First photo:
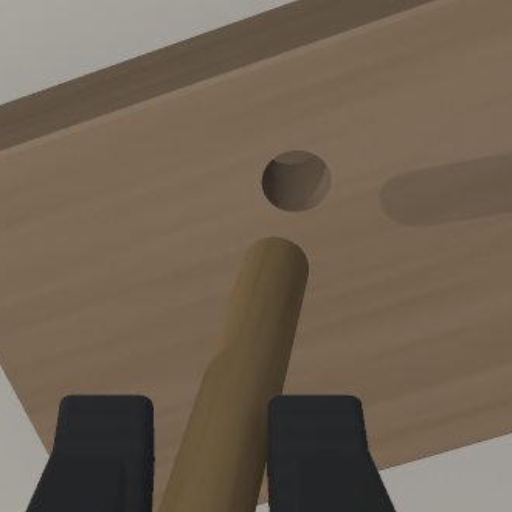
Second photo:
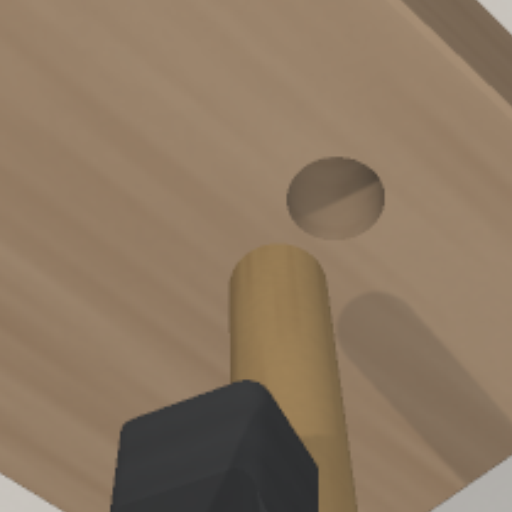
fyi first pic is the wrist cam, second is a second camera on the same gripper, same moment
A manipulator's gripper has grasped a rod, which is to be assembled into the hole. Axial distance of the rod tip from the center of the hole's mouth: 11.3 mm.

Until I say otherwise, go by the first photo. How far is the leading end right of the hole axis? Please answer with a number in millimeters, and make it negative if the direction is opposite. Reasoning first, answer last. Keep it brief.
Leading end at (275, 268), hole at (296, 181)
Gap along the axis ≈ 11.3 mm
Pushed straight in, it lands at (270, 210)
Its miss has a component of 28.2 px left
Scale that way ≈ 9.99 px/mm
Offset = 28.2 / 9.99 = 2.8 mm
=> -2.8
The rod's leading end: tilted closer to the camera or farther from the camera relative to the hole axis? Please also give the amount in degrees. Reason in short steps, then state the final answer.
Leading end at (275, 268)
30 mm back along its center line: (230, 429)
If it were straight, that would be at (291, 469)
The difference has a component of 40.8 px closer to the camera
At about 10.59 px/mm, that's 40.8 / 10.59 = 3.9 mm
Its back end leans asin(3.9 / 30) = 7° that way, so its leading end points farther from the camera
=> farther, 7°
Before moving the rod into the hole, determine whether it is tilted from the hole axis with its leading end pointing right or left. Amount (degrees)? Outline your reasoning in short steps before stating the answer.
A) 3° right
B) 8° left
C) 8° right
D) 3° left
Leading end at (275, 268)
30 mm back along its center line: (230, 429)
If it were straight, that would be at (291, 469)
The difference has a component of 56.1 px left
At about 13.26 px/mm, that's 56.1 / 13.26 = 4.2 mm
Its back end leans asin(4.2 / 30) = 8° that way, so its leading end points right
=> C
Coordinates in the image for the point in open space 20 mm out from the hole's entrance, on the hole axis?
(308, 286)
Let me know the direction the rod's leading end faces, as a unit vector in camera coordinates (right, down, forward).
[0.17, -0.39, 0.91]
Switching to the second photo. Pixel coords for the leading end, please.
(278, 288)
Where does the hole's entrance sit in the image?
(335, 199)
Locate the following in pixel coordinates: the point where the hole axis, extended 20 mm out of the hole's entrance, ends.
(344, 385)
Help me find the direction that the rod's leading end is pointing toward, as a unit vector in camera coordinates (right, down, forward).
[-0.06, -0.57, 0.82]
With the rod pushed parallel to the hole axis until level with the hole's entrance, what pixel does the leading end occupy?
(278, 189)
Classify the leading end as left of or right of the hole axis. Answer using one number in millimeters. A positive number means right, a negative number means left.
-4.0
